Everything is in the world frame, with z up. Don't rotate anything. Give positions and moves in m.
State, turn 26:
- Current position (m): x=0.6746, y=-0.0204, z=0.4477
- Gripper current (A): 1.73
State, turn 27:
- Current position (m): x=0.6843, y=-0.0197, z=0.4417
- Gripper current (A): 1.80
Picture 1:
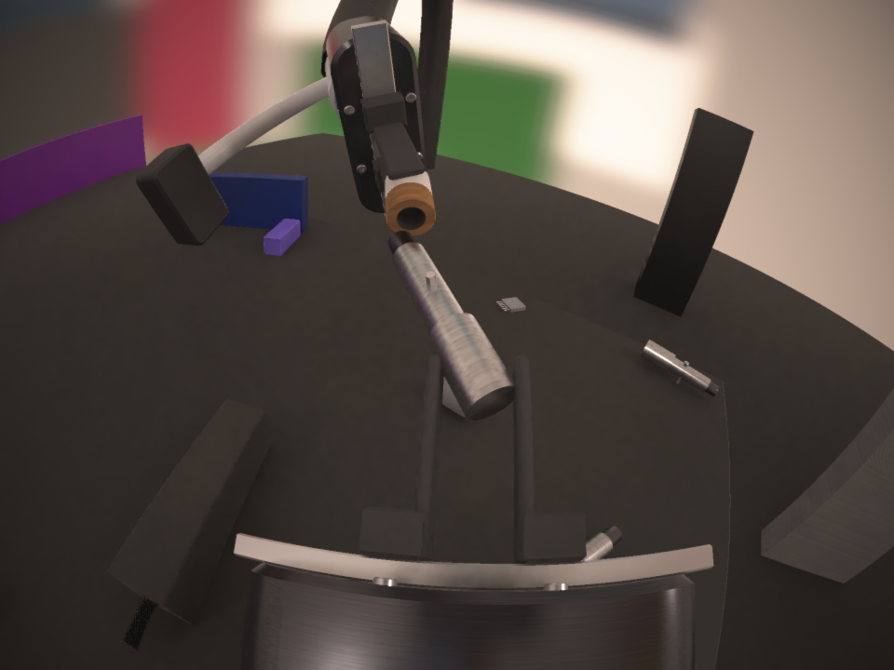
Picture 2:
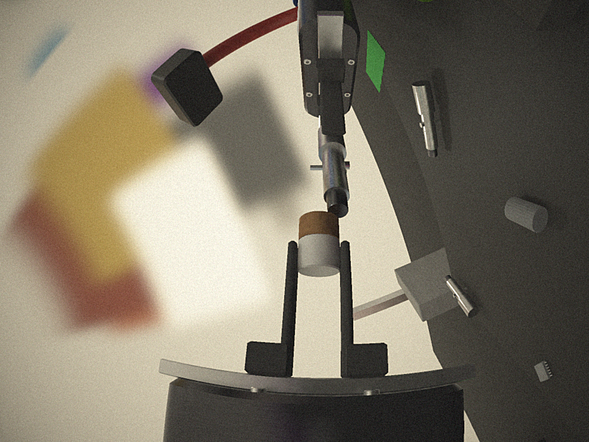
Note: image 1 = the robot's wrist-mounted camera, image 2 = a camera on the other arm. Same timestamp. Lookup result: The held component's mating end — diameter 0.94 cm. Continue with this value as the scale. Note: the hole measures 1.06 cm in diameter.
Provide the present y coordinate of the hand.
-0.0197
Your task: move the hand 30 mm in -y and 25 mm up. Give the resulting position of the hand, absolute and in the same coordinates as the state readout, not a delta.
x=0.6843, y=-0.0497, z=0.4667
